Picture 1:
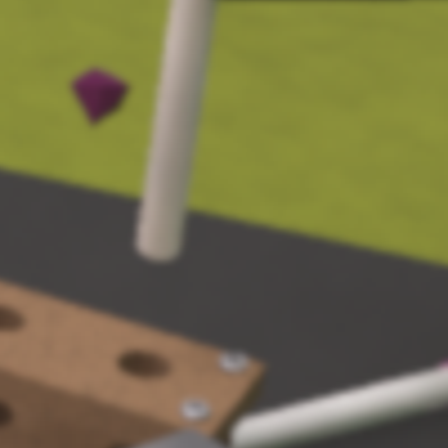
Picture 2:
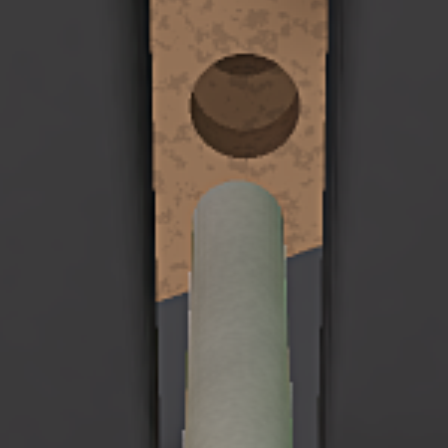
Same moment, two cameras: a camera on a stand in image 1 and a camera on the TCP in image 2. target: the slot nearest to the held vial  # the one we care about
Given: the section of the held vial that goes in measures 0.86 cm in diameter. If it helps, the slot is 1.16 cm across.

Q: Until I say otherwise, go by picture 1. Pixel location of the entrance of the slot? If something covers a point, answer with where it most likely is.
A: [144, 364]
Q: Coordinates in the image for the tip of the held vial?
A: [157, 250]
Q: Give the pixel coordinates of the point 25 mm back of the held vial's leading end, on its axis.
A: [174, 139]
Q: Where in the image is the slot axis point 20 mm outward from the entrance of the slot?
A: [156, 279]
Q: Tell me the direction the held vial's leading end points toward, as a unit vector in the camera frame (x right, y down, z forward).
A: [-0.11, 0.90, 0.41]
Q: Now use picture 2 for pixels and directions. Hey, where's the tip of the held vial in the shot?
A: [237, 218]
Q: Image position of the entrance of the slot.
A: [244, 107]
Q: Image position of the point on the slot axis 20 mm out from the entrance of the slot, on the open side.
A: [245, 188]
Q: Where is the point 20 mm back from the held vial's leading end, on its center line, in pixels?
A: [238, 319]
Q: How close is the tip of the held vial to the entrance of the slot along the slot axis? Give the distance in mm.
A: 26.4 mm
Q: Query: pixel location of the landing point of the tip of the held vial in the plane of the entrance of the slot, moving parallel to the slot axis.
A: [237, 108]
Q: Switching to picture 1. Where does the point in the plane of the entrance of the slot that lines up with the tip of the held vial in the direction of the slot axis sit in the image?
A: [141, 363]
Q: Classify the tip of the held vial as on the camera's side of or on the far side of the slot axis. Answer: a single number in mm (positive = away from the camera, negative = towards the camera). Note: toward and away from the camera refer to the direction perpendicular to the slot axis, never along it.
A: 0.4
